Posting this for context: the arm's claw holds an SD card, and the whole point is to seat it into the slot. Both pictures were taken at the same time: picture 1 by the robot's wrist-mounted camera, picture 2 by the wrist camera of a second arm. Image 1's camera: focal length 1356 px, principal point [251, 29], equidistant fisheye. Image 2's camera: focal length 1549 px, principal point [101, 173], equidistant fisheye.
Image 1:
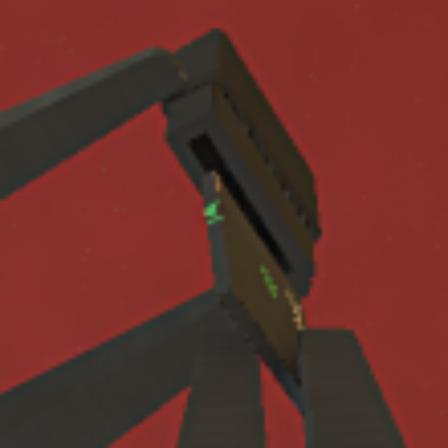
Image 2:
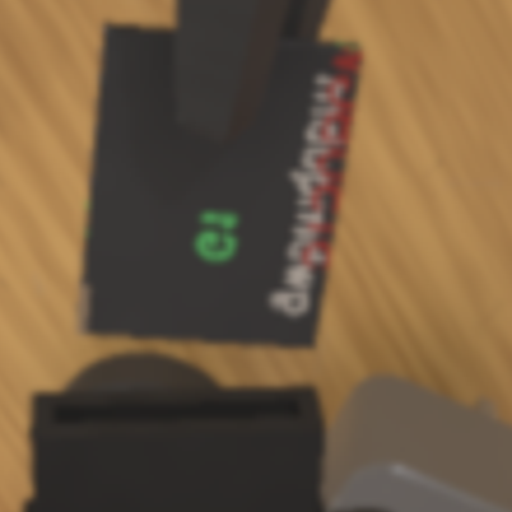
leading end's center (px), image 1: [251, 239]
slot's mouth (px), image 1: [241, 207]
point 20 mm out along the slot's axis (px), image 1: [240, 266]
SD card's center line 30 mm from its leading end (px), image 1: [273, 355]
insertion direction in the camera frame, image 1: [0.00, -0.26, 0.96]
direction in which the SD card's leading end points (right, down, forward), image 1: [-0.09, -0.33, 0.94]
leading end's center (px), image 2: [195, 338]
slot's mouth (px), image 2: [176, 411]
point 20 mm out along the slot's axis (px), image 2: [178, 239]
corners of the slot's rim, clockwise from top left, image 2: [53, 404], [296, 398], [300, 416], [53, 423]
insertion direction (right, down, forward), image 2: [0.01, 0.90, 0.44]
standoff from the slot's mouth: 8.4 mm
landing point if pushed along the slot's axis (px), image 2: [194, 407]
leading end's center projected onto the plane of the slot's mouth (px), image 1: [251, 215]
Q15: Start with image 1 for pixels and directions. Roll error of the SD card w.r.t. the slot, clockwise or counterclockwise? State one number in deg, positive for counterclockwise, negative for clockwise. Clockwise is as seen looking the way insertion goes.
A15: -0.3
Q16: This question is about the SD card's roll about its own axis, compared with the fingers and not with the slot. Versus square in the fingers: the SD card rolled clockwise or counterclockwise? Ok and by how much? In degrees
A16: counterclockwise, 30.5 degrees
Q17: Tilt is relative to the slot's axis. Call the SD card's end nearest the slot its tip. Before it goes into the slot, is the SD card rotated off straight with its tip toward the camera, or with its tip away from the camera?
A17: It's rotated with its tip toward the camera.
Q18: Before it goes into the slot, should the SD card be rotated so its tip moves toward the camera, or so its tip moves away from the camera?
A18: It should be rotated so its tip moves away from the camera.
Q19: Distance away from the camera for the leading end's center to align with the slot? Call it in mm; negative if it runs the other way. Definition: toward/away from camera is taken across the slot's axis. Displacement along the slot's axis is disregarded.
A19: -1.3
